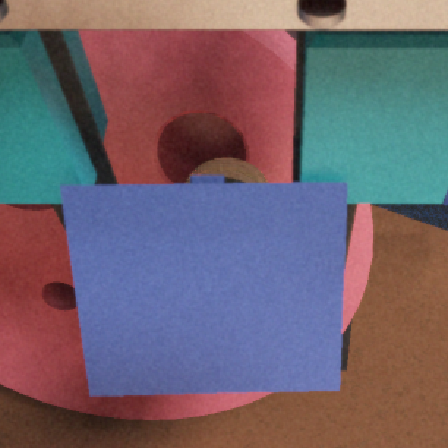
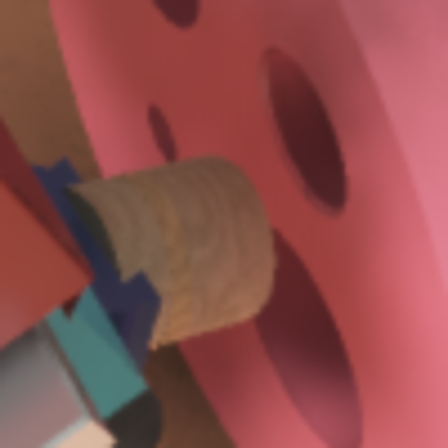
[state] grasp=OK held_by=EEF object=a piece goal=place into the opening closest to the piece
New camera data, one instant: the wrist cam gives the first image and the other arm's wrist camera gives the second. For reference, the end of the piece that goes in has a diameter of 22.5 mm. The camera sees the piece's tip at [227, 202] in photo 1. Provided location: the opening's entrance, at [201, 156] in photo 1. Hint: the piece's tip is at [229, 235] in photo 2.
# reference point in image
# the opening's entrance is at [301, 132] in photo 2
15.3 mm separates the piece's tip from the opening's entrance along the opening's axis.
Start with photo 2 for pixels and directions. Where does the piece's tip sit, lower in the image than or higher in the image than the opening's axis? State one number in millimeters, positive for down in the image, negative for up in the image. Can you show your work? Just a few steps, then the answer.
Tip at [229, 235], opening at [301, 132]
Gap along the axis ≈ 15.3 mm
Pushed straight in, it lands at [328, 192]
Its miss has a component of 66.0 px down in the image
Scale that way ≈ 7.32 px/mm
Offset = 66.0 / 7.32 = 9.0 mm
Final answer: 9.0
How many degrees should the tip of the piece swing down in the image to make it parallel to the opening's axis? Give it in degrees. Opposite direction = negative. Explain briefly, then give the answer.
Tip at [229, 235]
10 mm back along its center line: [165, 252]
If it were straight, that would be at [162, 264]
The difference has a component of 10.2 px up in the image
At about 7.66 px/mm, that's 10.2 / 7.66 = 1.3 mm
Its tail end leans asin(1.3 / 10) = 7° that way, so its tip points down in the image
Final answer: -7
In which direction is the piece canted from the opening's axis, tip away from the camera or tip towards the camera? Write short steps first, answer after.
If it were straight, the piece would be seen about 74° from end-on
It's seen about 60° from end-on
Its tail end leans 74 - 60 = 14° towards the camera, so its tip points away from the camera
Final answer: Away
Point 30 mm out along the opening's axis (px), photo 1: [186, 218]
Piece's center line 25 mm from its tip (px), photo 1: [222, 234]
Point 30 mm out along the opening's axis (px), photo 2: [103, 214]
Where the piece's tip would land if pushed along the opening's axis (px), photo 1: [231, 173]
